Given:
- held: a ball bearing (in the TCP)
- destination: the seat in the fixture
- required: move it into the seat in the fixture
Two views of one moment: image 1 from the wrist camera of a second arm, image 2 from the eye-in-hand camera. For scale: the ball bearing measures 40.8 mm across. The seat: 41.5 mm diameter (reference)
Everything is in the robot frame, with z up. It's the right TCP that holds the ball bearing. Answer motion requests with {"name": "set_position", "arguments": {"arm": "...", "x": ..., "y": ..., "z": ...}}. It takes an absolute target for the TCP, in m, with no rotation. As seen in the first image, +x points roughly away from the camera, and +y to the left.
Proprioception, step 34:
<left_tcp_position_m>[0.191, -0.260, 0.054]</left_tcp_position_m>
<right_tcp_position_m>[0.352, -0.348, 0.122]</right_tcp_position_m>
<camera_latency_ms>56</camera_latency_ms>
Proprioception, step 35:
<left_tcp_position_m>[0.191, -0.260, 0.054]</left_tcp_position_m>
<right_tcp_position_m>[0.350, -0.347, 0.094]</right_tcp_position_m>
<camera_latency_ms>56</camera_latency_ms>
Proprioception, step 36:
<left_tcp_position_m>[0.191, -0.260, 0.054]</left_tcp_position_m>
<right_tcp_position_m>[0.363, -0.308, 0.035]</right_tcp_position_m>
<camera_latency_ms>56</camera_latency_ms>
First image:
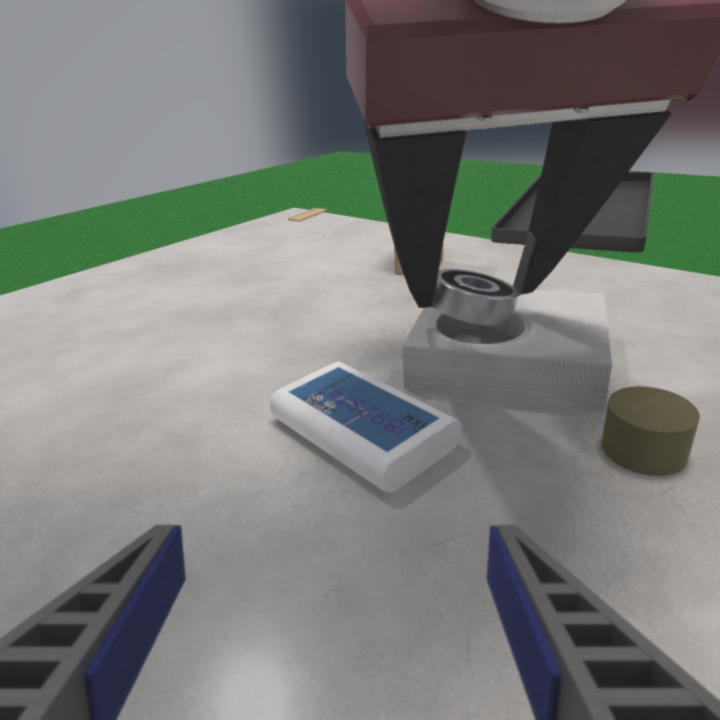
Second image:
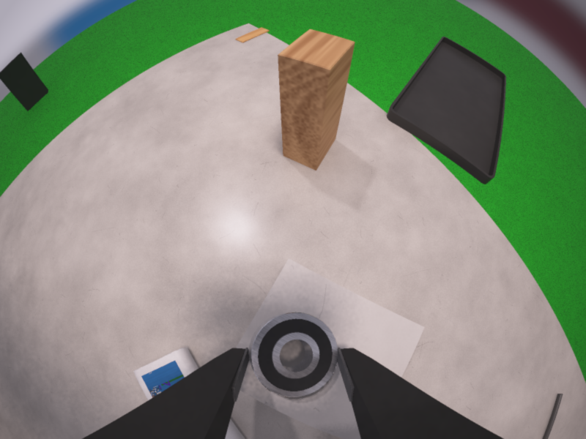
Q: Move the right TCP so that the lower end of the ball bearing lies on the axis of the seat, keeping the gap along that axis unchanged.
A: {"name": "set_position", "arguments": {"arm": "right", "x": 0.357, "y": -0.312, "z": 0.035}}
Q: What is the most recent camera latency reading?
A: 56 ms
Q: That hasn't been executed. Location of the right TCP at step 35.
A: [0.350, -0.347, 0.094]
